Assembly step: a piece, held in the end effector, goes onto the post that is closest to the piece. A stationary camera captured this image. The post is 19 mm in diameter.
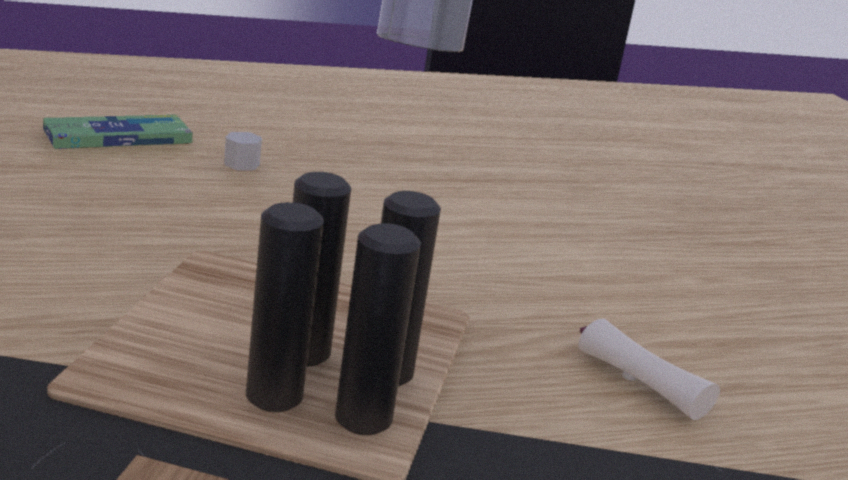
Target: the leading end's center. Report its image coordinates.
(420, 42)

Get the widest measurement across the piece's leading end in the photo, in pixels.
87 px

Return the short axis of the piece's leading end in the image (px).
10 px

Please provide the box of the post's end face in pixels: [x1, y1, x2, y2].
[390, 190, 435, 208]

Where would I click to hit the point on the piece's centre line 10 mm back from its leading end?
(425, 9)

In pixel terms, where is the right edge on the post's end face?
(435, 202)

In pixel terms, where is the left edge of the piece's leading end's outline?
(377, 34)

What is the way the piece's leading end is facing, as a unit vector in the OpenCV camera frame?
[-0.18, 0.94, 0.29]

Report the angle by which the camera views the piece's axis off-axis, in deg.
83 degrees

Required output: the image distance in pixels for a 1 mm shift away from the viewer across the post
1.1

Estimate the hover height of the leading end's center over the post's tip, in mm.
51.0 mm

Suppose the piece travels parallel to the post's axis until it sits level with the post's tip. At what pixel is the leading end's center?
(398, 194)

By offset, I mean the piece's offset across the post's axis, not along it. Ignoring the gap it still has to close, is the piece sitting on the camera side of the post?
No

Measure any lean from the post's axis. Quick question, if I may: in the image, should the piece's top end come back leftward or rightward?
It should come back 2° leftward.

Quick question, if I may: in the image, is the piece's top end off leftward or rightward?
It is off 2° rightward.

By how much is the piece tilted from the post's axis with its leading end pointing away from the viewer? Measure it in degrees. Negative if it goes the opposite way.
-7

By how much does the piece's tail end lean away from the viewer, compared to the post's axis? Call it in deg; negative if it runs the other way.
7
